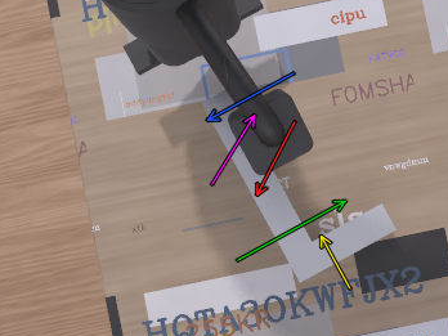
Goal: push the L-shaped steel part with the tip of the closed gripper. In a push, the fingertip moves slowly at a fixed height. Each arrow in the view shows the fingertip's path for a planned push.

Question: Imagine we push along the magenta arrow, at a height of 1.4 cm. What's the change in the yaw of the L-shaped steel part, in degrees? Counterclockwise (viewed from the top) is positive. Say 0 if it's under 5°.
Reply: -22
